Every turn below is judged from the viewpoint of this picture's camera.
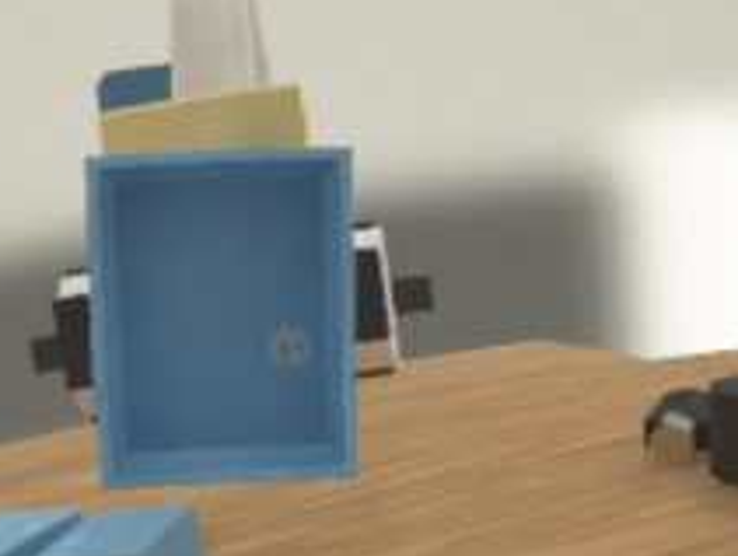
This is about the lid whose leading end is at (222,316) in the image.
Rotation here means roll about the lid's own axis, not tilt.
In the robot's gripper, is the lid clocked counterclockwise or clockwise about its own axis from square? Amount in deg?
Clockwise, 7 degrees
